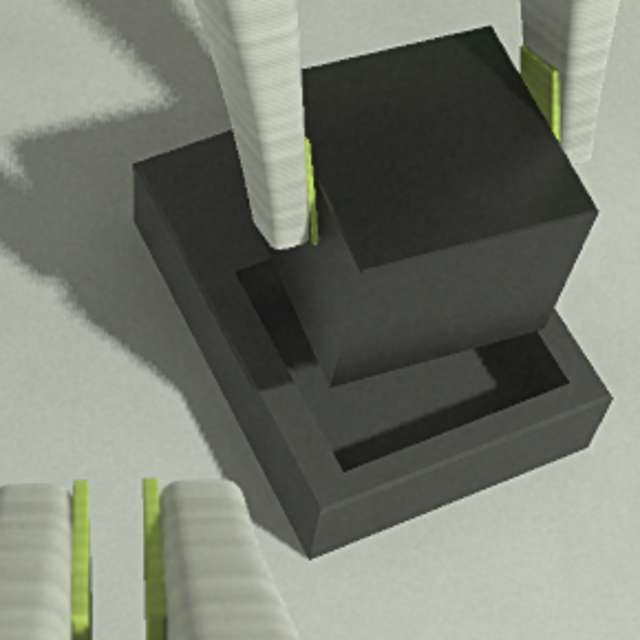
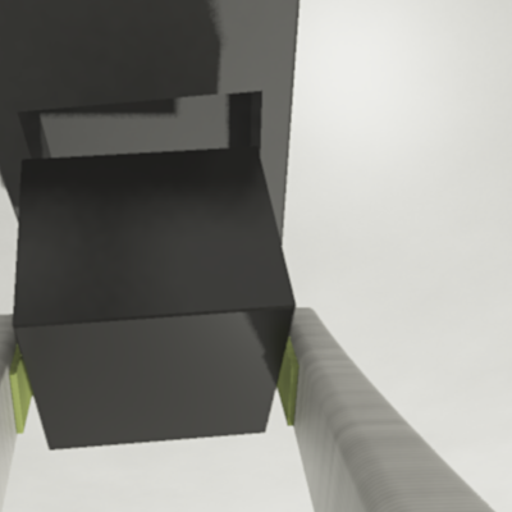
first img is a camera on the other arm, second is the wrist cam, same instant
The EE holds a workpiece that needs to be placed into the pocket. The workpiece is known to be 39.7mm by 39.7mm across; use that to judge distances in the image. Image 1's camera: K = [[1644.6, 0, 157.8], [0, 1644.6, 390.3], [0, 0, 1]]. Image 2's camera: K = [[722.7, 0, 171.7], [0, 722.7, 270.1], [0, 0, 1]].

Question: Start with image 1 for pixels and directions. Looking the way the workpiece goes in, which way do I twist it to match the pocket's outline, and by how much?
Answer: Counterclockwise, 5°
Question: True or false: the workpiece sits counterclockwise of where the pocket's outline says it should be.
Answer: False.
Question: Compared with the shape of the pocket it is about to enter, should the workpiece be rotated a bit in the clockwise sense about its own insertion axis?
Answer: No
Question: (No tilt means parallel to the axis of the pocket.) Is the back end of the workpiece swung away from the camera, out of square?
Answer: Yes
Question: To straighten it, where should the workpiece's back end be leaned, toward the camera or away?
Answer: It should be leaned toward the camera.
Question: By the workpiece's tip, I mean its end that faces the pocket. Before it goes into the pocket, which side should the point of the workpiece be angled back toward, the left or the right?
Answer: It should be angled back toward the right.
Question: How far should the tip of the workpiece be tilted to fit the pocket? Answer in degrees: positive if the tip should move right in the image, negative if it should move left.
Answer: +2°
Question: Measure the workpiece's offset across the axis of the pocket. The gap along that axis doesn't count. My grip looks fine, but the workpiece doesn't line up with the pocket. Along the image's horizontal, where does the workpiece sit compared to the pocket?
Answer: To the left of it.
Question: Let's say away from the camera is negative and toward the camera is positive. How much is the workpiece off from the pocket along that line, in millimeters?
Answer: -2.2 mm
